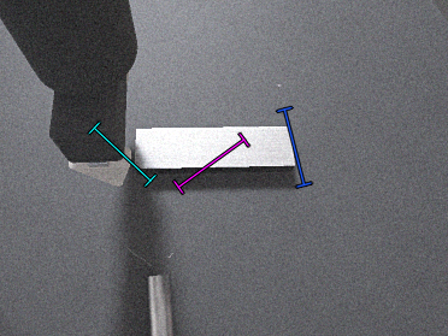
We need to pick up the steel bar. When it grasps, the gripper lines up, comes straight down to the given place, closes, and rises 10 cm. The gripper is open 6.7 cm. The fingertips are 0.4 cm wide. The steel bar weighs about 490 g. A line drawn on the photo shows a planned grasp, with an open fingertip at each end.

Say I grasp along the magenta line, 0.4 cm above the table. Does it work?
No.
